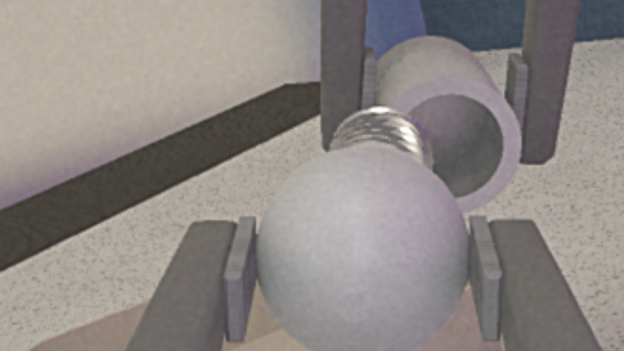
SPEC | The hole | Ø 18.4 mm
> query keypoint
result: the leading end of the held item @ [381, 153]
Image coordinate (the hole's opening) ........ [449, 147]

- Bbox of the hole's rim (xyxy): [394, 94, 503, 198]
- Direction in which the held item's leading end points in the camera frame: [0.07, -0.31, 0.95]
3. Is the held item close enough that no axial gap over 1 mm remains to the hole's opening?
No
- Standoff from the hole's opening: 6 mm
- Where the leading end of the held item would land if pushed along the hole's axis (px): [378, 141]
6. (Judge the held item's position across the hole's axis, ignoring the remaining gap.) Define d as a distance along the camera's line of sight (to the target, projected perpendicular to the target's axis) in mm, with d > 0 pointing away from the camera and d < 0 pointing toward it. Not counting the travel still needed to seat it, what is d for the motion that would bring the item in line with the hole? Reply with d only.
5
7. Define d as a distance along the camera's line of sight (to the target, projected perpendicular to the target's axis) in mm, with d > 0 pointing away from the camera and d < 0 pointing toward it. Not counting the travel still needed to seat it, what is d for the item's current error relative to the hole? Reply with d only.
-5
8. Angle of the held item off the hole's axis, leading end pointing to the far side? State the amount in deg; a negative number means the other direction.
-0.8
